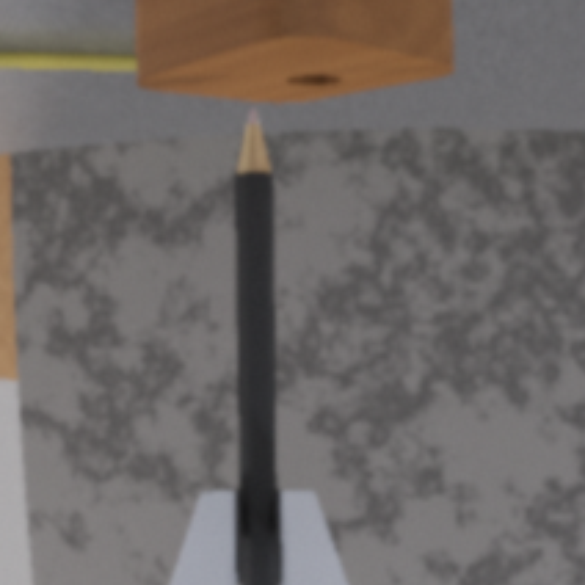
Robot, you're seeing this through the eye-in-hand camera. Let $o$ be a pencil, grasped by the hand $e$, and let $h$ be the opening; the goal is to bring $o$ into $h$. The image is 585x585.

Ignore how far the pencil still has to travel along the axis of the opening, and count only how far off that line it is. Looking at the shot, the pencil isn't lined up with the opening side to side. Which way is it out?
Left
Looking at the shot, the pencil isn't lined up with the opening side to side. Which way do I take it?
Right
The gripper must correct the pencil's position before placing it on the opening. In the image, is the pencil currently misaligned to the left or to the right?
To the left
